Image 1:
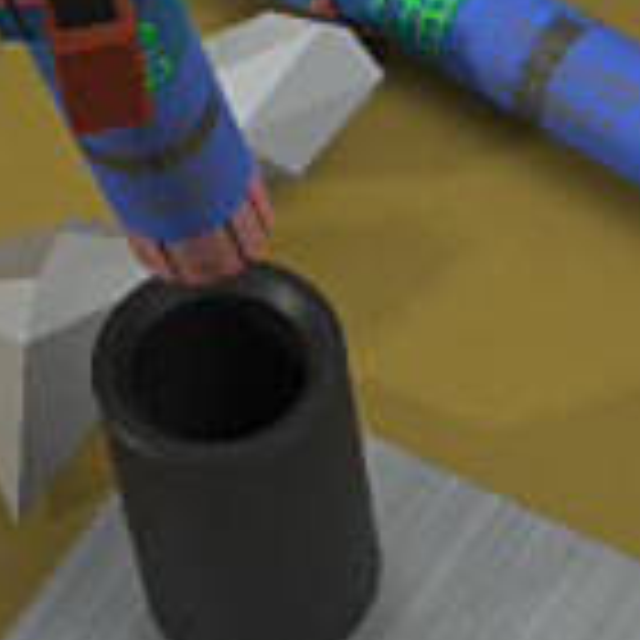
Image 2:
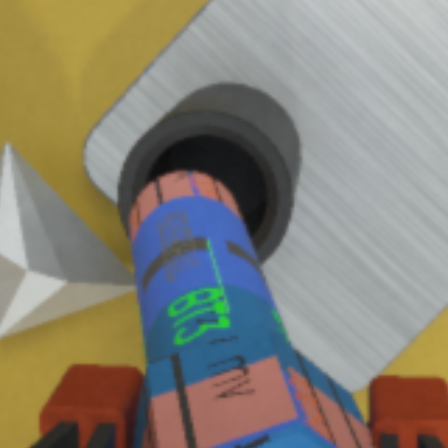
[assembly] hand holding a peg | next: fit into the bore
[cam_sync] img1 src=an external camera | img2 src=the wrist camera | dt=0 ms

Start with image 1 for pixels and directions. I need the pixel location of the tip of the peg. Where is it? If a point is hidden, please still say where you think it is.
x=198, y=217
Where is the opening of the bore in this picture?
x=217, y=357
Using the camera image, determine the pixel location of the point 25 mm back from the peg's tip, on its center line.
x=154, y=127
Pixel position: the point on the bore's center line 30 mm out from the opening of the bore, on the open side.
x=187, y=212
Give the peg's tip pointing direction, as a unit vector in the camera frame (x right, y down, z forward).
[0.08, 0.39, 0.92]
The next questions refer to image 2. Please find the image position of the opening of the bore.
x=204, y=198
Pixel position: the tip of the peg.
x=185, y=225
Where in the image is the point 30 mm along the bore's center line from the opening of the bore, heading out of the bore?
x=184, y=234
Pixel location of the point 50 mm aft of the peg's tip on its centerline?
x=218, y=357
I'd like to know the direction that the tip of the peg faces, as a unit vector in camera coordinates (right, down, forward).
[-0.25, -0.29, 0.92]
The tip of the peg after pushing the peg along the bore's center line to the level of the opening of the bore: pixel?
x=204, y=192
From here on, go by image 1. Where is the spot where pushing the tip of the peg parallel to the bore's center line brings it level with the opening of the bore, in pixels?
x=227, y=356
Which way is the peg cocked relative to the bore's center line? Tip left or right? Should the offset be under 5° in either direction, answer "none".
right
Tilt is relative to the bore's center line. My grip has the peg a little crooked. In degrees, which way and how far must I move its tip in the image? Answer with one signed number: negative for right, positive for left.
6.3°
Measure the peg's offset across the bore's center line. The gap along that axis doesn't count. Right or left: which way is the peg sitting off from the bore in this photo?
right
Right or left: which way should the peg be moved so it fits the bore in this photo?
left
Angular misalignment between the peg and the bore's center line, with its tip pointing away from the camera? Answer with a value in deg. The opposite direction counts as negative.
+11.1
